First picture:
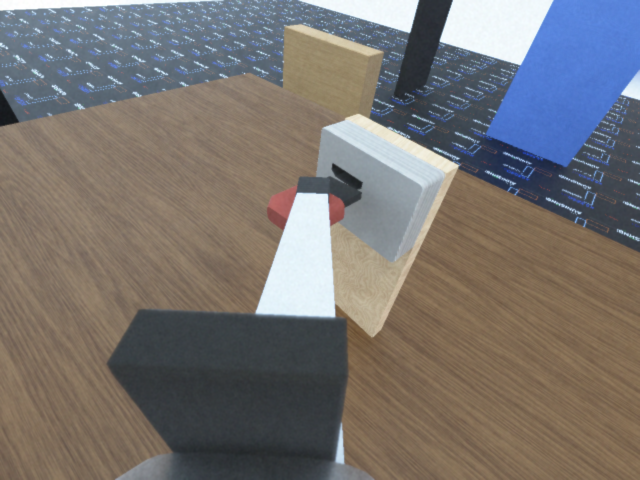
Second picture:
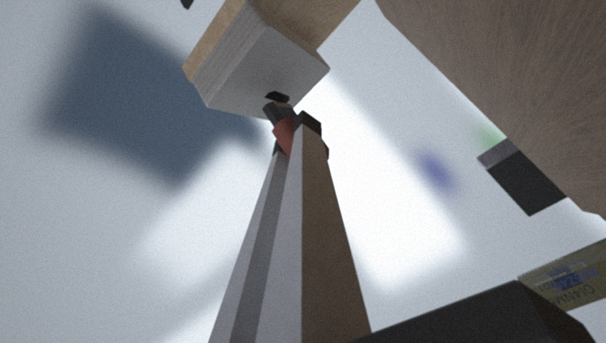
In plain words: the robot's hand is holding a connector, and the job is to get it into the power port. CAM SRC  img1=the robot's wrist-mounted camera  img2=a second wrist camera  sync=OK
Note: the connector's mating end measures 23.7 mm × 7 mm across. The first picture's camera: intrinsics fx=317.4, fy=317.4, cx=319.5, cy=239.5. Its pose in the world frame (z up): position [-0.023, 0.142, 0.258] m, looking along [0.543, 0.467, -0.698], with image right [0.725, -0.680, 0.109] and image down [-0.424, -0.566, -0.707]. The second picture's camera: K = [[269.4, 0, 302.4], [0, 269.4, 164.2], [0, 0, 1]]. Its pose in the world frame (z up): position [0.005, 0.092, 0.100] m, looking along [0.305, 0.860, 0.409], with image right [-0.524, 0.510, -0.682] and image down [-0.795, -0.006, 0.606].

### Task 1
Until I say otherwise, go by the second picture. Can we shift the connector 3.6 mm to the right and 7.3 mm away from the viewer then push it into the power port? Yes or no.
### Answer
No. Roll the connector 8 degrees clockwise, as seen from its back end. Then make that move, and slide it straight in.
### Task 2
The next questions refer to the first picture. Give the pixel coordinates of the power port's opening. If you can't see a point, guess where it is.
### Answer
(346, 177)
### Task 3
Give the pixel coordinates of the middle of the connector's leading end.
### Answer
(345, 189)
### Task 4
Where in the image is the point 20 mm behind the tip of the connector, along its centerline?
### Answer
(318, 202)
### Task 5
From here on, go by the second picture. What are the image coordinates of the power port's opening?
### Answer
(278, 97)
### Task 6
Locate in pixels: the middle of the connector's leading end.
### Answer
(278, 106)
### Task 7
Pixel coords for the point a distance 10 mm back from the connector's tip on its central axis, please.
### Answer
(286, 118)
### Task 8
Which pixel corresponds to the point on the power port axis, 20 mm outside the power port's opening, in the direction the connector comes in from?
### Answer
(294, 119)
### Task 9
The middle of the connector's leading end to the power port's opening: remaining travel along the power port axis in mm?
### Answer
9.6 mm
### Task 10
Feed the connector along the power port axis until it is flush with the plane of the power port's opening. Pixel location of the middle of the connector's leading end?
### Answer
(270, 95)
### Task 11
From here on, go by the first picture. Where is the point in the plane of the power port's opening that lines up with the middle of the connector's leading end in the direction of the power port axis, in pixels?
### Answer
(356, 183)
